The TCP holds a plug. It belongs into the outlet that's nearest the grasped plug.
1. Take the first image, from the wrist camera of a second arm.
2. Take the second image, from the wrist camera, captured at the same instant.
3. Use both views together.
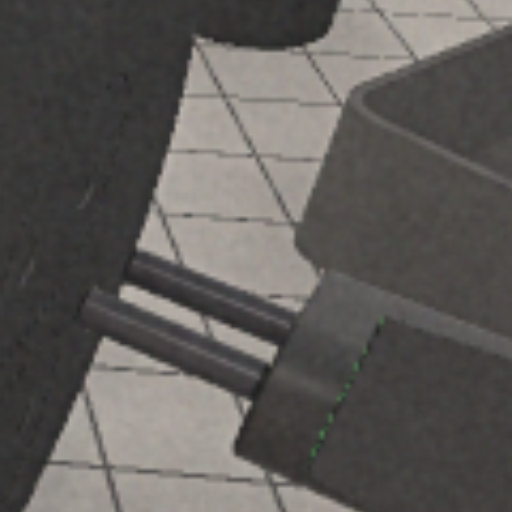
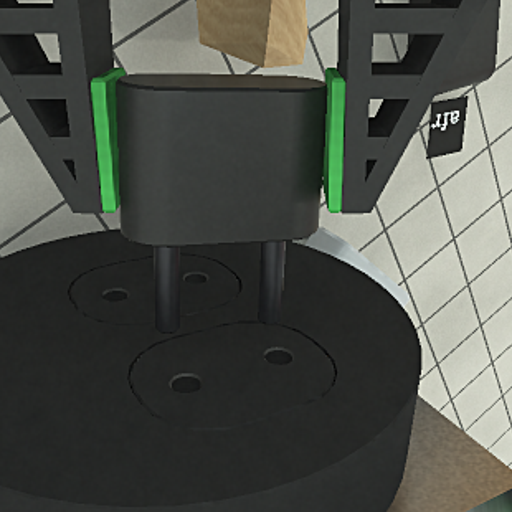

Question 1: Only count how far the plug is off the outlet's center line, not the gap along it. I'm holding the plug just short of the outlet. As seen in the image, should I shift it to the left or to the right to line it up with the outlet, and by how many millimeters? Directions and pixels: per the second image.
To the right, 2.9 mm
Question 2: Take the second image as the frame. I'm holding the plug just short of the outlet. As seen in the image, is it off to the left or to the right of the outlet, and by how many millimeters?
To the left, 2.9 mm
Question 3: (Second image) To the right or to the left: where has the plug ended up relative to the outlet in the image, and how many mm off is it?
To the left, 2.9 mm
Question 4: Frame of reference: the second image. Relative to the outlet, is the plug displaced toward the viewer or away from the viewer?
Away from the viewer
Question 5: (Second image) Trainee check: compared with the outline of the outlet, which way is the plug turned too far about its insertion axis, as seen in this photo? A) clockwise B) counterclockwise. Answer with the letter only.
A
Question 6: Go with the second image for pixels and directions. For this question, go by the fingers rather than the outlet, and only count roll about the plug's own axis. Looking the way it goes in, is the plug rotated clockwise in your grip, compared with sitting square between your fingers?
No
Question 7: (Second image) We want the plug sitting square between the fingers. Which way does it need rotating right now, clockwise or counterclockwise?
It needs rotating clockwise, by 16°.
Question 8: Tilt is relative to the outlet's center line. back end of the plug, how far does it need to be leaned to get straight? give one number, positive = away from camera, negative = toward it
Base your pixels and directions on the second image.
-3°
